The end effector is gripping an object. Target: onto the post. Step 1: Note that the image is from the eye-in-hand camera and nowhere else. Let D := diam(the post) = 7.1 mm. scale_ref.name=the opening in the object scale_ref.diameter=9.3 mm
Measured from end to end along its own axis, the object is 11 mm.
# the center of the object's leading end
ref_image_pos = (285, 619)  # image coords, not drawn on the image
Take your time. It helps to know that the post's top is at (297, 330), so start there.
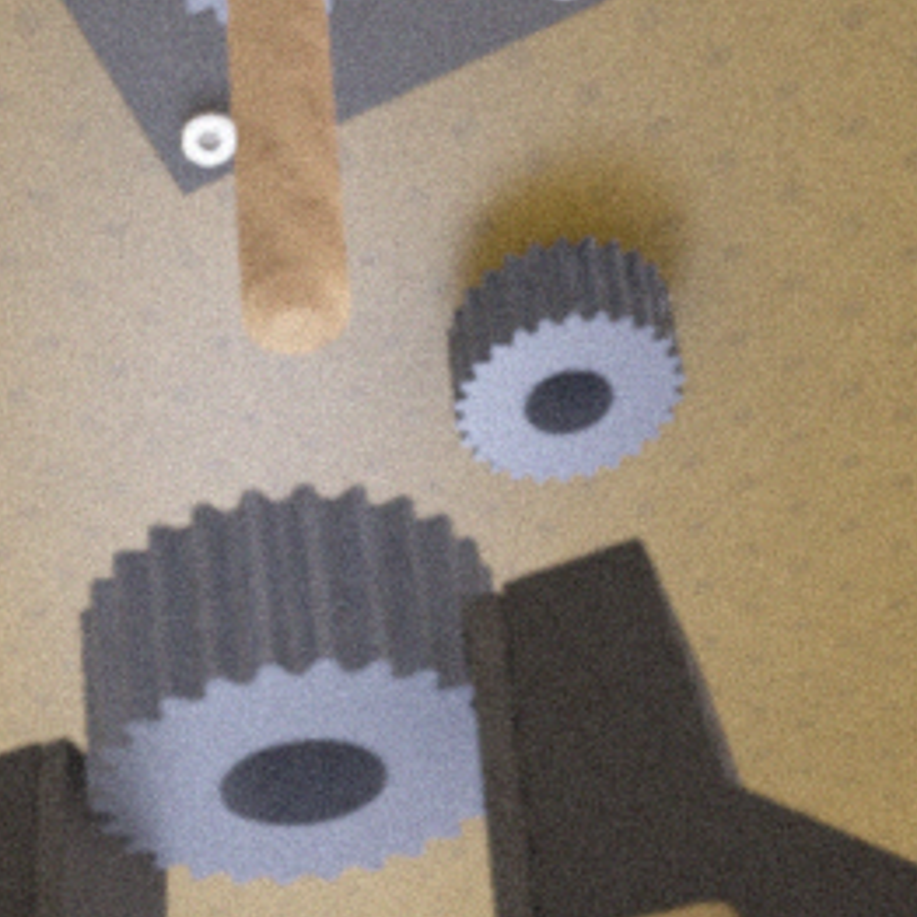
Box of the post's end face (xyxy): [268, 308, 326, 353]
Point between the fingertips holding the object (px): (302, 726)
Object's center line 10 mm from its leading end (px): (302, 772)
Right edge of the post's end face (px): (326, 328)
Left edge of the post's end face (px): (268, 333)
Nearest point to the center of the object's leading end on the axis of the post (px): (318, 655)
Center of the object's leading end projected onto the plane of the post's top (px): (266, 290)
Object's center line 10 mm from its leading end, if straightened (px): (293, 767)
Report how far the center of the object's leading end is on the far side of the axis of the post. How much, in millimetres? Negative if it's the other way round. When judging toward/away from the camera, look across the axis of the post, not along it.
-3.5
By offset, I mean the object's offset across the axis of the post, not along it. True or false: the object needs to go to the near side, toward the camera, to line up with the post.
False
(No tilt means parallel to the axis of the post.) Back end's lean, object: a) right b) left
a
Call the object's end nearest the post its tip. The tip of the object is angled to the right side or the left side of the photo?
It is angled to the left side.
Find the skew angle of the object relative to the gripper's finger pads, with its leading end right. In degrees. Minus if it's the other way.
-1
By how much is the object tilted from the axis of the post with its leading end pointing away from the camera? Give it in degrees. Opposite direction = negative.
-4
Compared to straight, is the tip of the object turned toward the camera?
Yes
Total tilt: 4°
